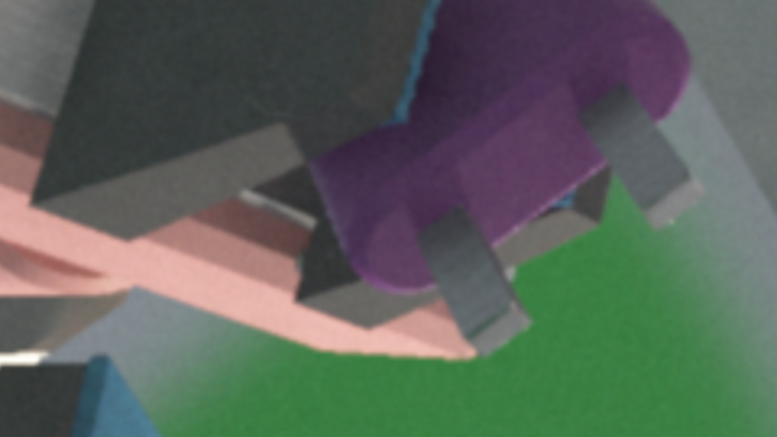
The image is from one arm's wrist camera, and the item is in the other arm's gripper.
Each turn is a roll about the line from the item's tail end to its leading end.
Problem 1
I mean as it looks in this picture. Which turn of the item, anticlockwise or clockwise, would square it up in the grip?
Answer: Anticlockwise
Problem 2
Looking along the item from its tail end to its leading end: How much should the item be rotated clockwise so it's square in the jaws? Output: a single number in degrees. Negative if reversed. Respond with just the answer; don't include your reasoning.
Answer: +19
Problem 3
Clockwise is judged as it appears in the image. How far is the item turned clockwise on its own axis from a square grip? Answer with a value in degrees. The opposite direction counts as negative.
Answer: +19
